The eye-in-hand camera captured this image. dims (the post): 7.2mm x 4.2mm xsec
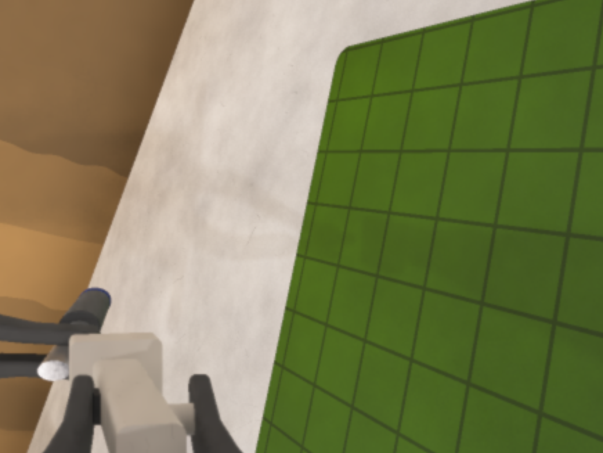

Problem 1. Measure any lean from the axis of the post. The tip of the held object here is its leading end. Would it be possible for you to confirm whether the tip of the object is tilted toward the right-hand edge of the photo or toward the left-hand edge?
It is tilted toward the left-hand edge.
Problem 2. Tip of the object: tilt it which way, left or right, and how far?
9° to the right
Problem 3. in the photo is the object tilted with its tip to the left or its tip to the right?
left
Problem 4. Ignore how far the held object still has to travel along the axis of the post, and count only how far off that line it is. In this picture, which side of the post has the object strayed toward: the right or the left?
It has strayed toward the right.
